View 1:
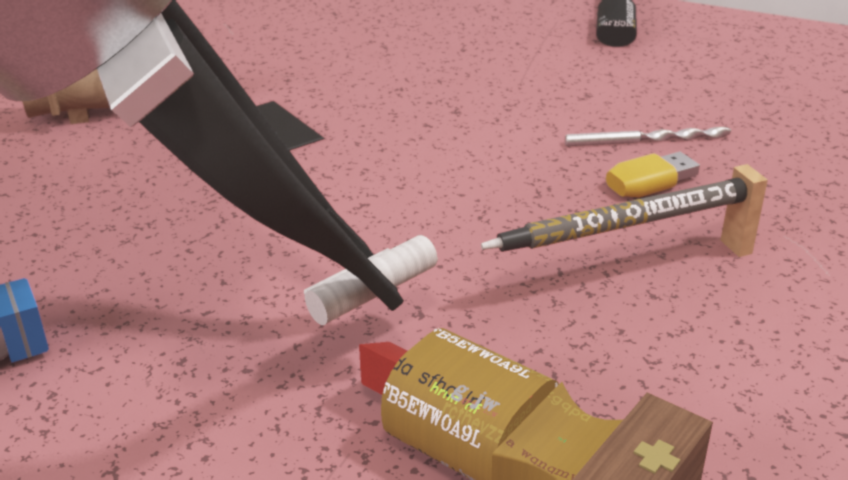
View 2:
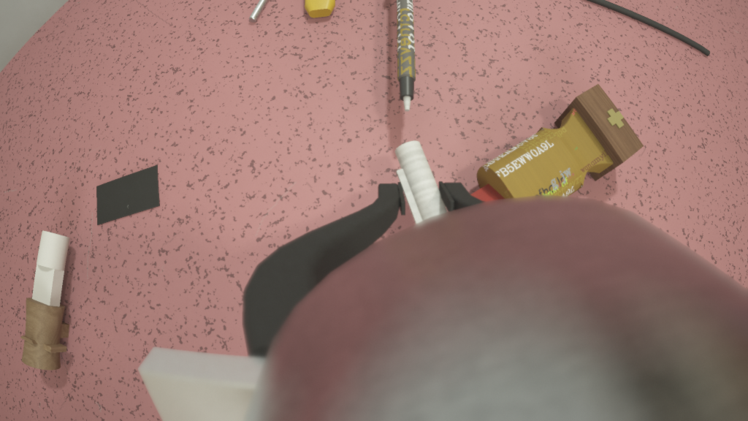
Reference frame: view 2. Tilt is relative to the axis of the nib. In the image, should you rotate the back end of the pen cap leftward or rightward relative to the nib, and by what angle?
Leftward, 20°
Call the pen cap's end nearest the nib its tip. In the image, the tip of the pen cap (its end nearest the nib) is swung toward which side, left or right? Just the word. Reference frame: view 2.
left
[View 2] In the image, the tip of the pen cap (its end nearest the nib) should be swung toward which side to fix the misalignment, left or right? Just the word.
right
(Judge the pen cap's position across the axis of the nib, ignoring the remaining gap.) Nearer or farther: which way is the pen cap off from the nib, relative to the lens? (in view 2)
Nearer
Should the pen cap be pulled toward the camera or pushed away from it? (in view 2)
pushed
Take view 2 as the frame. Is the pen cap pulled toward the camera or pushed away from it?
pulled
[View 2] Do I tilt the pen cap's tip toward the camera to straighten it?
No.
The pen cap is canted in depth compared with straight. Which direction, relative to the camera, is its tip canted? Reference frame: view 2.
Toward the camera
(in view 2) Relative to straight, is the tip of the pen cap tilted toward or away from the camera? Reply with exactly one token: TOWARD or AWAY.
TOWARD
